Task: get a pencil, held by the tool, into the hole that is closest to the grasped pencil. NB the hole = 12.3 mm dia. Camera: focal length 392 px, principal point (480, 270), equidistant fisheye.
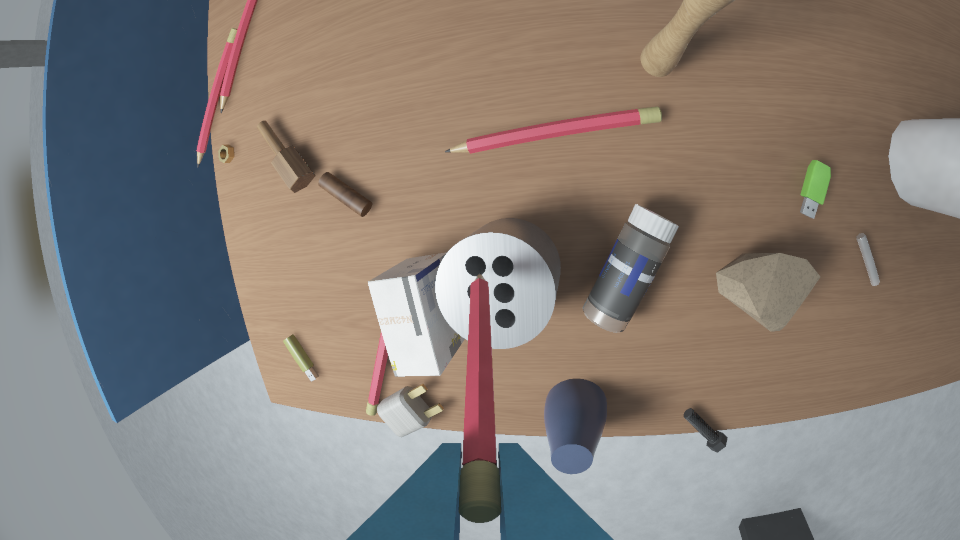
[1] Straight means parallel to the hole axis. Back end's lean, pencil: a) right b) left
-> a

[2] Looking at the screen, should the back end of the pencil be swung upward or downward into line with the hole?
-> upward

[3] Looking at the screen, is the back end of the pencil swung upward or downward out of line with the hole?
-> downward

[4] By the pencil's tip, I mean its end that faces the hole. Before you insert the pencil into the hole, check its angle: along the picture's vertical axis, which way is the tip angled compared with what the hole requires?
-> Up

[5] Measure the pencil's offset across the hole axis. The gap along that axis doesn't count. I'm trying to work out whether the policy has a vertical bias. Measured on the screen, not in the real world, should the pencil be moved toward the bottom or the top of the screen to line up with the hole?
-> Top

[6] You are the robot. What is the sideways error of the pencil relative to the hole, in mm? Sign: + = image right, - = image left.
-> +3.9 mm

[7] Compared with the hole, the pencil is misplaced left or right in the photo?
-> Right
